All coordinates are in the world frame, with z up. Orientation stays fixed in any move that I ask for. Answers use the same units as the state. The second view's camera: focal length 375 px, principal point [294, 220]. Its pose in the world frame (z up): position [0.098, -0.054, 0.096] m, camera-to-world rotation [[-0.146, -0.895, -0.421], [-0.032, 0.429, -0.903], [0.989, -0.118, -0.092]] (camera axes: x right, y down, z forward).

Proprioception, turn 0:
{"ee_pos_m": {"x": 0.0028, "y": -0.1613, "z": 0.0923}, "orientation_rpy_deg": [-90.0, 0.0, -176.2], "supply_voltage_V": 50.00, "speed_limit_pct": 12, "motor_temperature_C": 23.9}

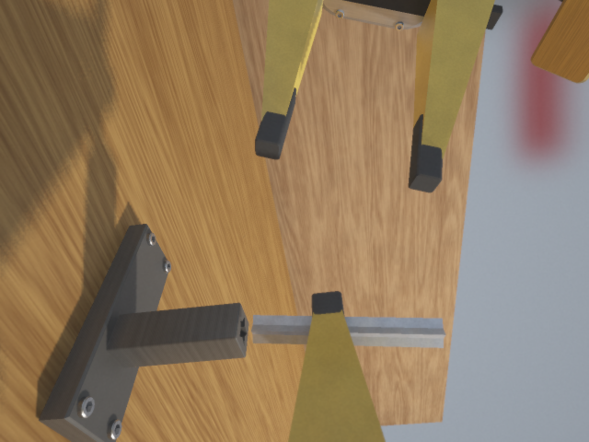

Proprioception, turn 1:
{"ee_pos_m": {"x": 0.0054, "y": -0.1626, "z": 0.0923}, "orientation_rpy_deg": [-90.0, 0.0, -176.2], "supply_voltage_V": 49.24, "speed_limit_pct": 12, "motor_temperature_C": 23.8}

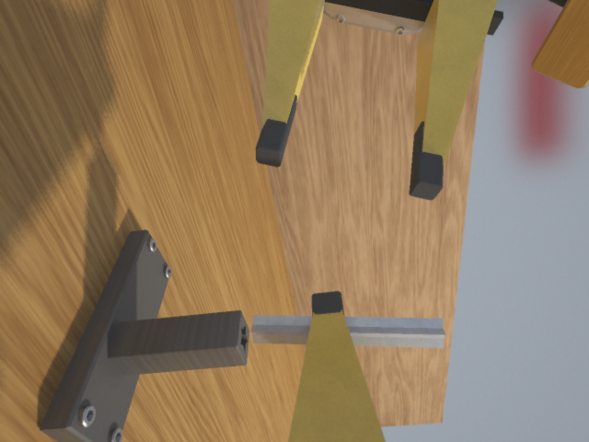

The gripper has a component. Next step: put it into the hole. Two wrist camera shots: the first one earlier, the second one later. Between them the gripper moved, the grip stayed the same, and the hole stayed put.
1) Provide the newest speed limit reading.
12%
